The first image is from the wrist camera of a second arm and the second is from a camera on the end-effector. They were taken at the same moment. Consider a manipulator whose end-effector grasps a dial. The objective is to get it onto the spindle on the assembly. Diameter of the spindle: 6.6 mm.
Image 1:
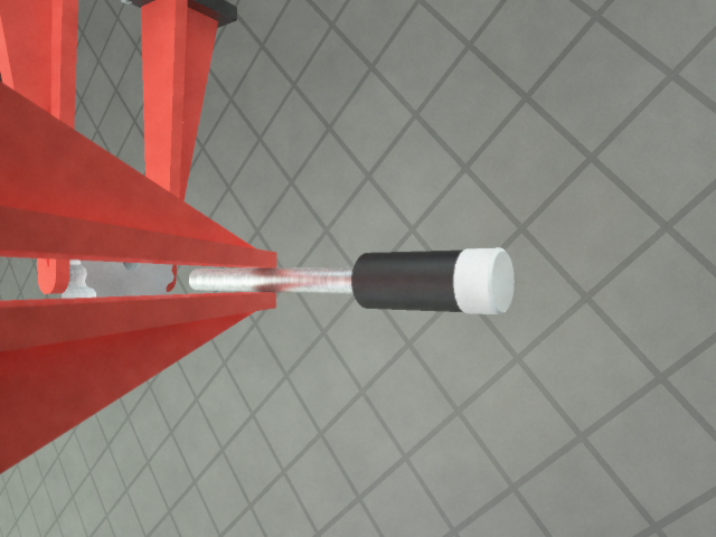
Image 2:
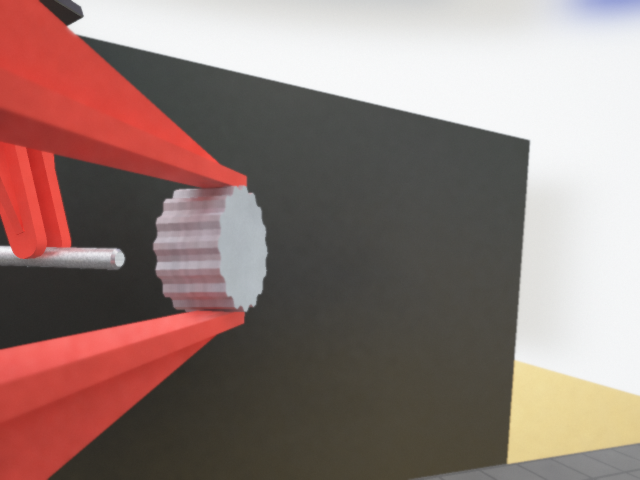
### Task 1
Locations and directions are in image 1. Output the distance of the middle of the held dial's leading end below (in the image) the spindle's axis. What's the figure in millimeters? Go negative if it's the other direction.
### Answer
-6.2

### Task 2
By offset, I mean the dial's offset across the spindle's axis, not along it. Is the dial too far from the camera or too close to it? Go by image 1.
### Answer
Too close to the camera, by 3.2 mm.

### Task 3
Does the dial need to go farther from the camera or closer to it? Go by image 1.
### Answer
Farther from the camera, by 3.2 mm.

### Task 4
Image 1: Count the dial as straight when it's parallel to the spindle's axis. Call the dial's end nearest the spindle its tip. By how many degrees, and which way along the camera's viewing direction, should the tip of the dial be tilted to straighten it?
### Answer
3° toward the camera

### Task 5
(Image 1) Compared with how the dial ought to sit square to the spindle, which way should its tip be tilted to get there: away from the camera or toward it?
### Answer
Toward it
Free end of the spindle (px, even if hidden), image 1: (195, 279)
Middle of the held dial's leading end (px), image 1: (131, 260)
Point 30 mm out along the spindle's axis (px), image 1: (136, 279)
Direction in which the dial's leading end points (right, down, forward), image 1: [0.85, -0.03, -0.53]
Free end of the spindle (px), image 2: (119, 259)
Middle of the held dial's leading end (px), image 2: (187, 250)
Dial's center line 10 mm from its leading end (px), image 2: (219, 249)
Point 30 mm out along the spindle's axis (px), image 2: (205, 261)
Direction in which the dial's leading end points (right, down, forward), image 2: [-0.97, 0.04, 0.25]
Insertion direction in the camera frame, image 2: [-0.96, -0.02, 0.27]
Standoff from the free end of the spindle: 27.3 mm
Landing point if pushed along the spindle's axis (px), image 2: (107, 248)
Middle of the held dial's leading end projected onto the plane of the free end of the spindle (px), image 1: (186, 258)
